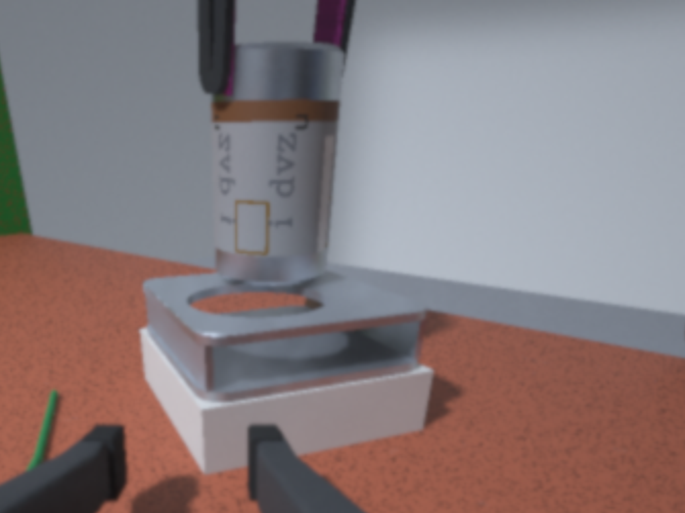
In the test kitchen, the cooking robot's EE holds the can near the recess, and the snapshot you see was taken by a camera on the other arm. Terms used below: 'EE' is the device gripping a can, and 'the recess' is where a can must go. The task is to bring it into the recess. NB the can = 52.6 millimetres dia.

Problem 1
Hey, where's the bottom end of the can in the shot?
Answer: (270, 272)

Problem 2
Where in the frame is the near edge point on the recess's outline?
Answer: (255, 317)

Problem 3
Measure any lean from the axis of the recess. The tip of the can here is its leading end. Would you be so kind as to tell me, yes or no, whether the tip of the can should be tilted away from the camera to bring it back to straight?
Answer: No

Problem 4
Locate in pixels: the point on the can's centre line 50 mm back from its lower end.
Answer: (273, 152)

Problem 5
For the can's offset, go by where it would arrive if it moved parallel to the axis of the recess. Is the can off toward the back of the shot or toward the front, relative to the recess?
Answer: Toward the back

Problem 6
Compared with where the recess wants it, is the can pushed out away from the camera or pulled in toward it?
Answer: Pushed out

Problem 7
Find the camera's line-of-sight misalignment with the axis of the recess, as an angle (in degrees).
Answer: 76.8 deg

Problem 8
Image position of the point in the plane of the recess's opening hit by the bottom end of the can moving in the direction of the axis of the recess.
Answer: (270, 279)

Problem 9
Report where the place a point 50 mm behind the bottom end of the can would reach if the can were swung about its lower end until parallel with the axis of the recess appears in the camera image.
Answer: (273, 152)

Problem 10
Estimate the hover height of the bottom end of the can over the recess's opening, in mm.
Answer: 3.2 mm

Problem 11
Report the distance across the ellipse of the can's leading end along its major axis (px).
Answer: 101 px

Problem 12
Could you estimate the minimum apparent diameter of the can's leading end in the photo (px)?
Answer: 25 px

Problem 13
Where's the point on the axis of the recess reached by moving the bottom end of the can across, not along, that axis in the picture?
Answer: (257, 290)

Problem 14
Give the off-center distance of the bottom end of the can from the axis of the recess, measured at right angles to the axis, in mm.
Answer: 40.4 mm
